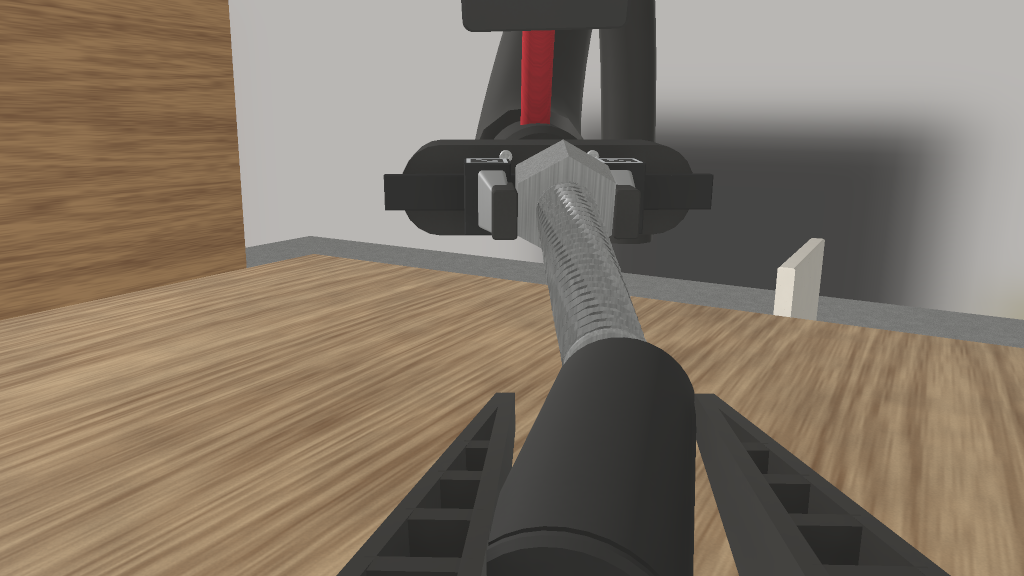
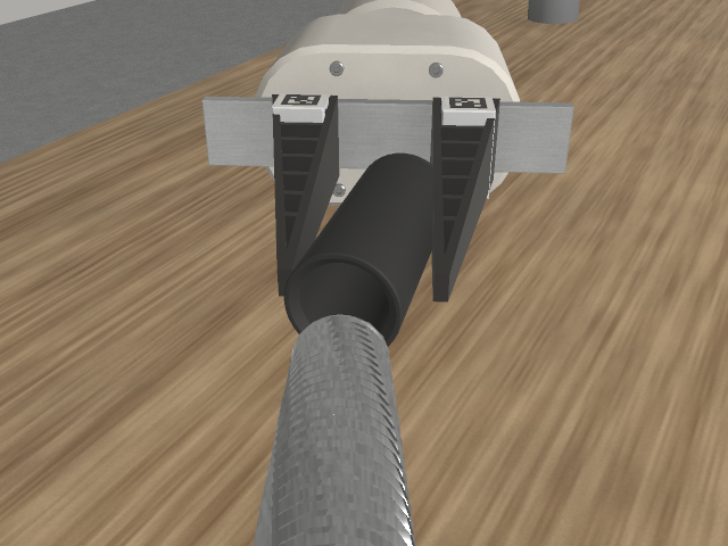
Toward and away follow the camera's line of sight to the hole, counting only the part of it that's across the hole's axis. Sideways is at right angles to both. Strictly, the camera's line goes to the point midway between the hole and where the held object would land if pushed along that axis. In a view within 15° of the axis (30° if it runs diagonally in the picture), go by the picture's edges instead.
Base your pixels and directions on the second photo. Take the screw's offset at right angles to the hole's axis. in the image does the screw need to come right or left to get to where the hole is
left
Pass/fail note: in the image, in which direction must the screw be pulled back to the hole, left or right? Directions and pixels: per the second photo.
Left
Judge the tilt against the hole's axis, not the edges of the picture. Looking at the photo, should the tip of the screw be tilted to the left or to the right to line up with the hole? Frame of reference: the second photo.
To the right.
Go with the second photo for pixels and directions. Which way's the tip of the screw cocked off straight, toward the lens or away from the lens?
Away
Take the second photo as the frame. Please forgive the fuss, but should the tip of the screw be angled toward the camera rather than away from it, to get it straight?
Yes
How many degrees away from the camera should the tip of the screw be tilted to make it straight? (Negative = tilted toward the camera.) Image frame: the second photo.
-19°
